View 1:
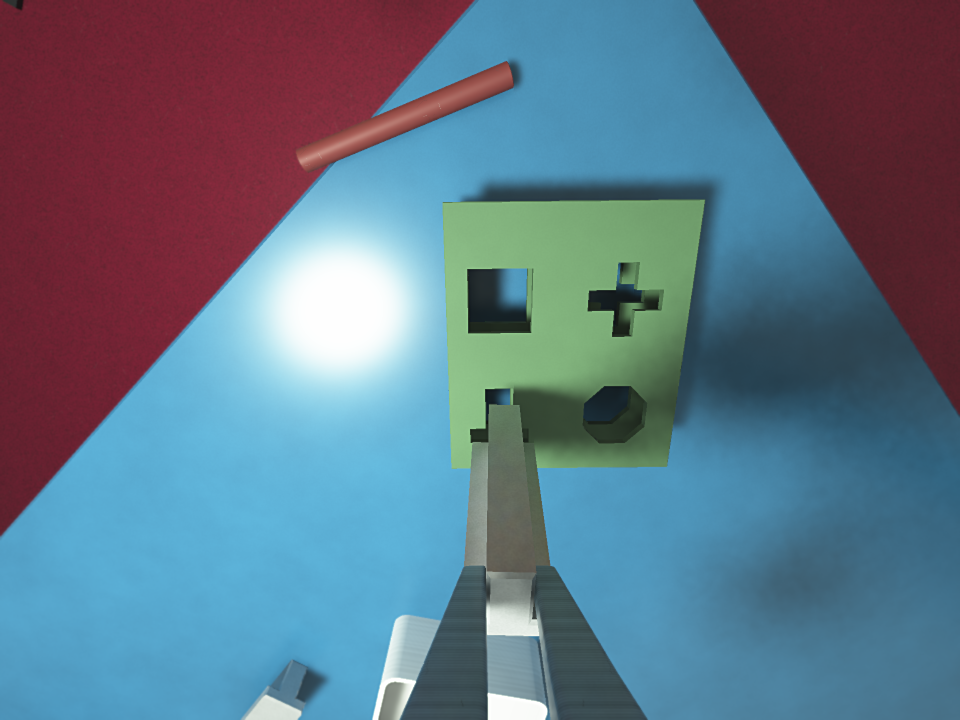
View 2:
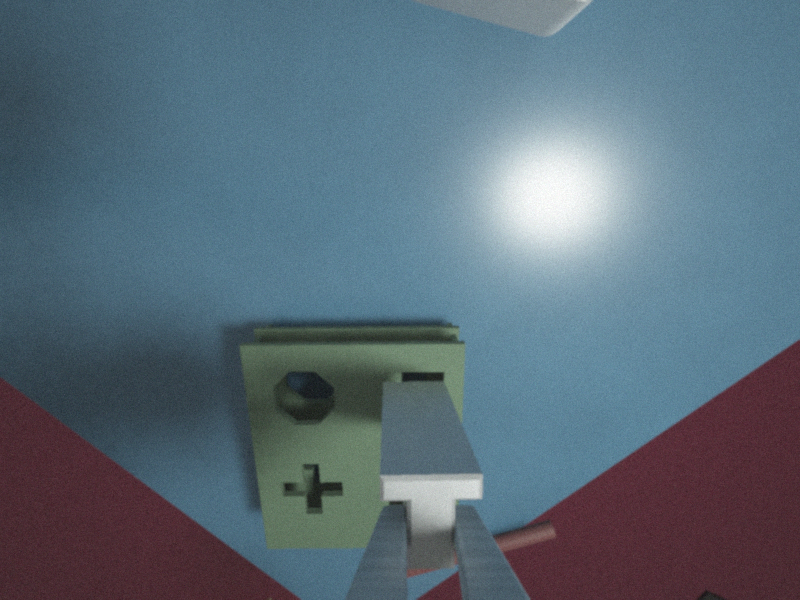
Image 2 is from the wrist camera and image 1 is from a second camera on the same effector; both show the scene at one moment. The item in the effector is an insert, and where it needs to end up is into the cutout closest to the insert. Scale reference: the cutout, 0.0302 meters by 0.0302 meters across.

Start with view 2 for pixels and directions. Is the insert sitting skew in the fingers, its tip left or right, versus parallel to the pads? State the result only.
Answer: Left

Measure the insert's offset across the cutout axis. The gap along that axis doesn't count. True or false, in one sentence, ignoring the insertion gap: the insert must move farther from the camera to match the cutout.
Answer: True, it must move farther from the camera.

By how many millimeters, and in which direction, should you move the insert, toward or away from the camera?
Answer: 0.9 mm away from the camera

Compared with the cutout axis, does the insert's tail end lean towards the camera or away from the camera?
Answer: Towards

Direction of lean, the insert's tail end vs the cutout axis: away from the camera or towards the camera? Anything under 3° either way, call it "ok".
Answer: Towards

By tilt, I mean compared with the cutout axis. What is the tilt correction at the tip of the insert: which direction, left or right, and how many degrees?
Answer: Right, 2°

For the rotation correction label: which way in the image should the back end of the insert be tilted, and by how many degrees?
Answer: Left, 2°

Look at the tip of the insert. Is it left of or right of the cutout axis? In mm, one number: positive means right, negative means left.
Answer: -1.3

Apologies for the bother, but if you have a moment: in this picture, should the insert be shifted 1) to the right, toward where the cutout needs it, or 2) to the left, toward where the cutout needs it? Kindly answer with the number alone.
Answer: 1
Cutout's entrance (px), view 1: x=499, y=416
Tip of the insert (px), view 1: x=503, y=429
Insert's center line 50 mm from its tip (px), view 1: x=506, y=511
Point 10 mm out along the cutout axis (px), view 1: x=500, y=425
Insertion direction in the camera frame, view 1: [0.00, -0.30, 0.95]
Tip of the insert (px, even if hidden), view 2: x=413, y=409
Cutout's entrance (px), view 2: x=415, y=397
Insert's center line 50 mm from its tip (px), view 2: x=421, y=460
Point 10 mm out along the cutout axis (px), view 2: x=415, y=408
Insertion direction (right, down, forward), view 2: [0.00, -0.30, 0.95]
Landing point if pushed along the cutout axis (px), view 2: x=412, y=396
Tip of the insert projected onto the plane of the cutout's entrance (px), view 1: x=502, y=417
